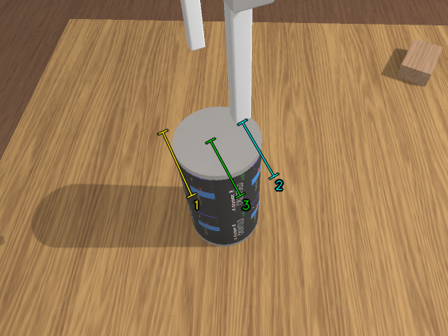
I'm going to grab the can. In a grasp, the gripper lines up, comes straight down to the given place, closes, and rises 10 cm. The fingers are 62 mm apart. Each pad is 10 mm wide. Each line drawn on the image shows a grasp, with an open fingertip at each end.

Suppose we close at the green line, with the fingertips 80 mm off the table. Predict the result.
A finger hits the can on the way in.
